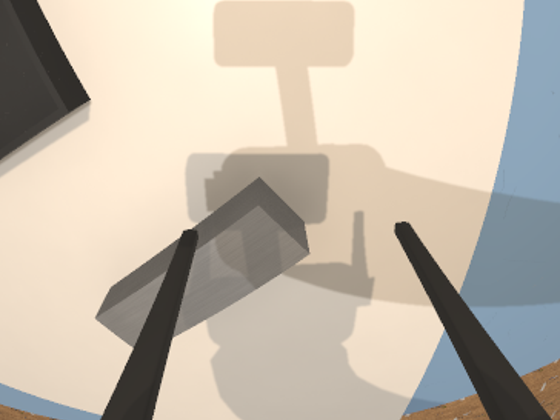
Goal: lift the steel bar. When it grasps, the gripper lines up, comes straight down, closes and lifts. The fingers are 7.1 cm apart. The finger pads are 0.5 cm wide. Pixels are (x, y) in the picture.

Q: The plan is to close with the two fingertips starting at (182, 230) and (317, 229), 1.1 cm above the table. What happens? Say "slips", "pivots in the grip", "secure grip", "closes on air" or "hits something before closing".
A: slips
